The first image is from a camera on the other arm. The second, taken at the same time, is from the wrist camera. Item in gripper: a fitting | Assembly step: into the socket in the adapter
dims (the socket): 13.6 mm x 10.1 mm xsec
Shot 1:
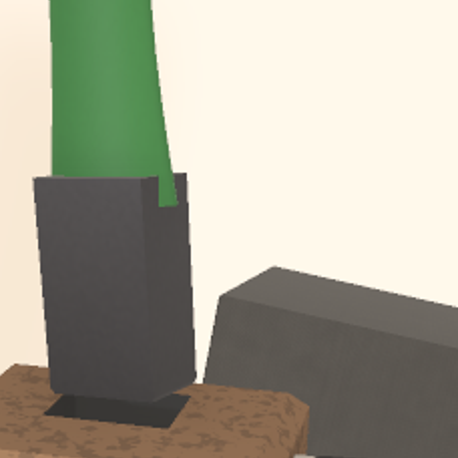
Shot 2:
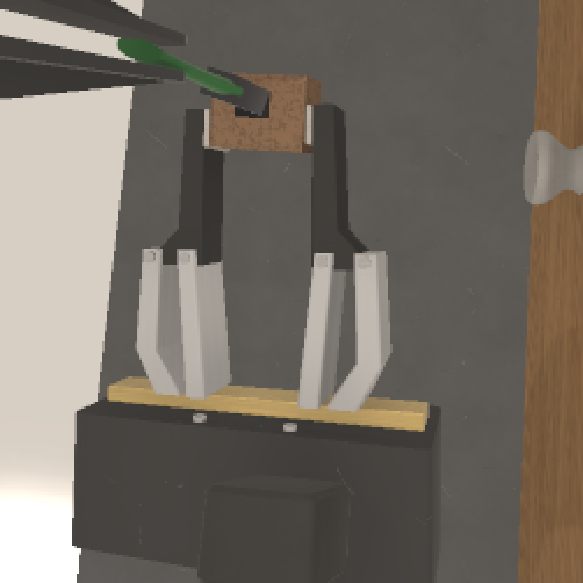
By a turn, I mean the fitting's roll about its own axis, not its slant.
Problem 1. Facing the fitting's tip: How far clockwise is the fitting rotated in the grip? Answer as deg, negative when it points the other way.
-14.3
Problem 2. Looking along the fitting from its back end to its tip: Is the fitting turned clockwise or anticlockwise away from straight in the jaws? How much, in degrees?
clockwise, 14.3 deg
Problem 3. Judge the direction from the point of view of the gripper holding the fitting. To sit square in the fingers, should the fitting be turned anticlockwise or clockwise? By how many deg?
anticlockwise, 14.3 deg
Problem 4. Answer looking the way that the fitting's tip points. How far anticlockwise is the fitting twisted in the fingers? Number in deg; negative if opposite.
-14.3
